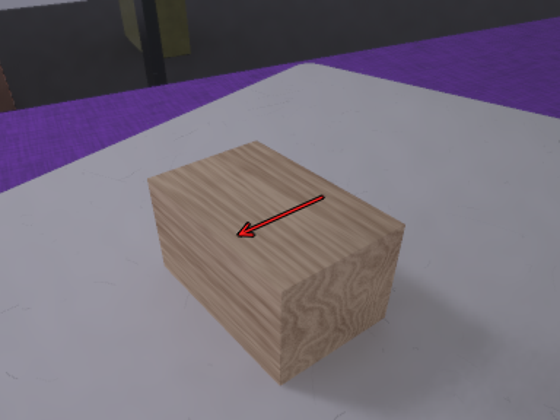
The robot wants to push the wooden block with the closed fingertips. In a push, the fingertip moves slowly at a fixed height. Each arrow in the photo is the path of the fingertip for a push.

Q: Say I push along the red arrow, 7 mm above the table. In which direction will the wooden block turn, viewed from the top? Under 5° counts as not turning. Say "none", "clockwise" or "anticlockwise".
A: anticlockwise
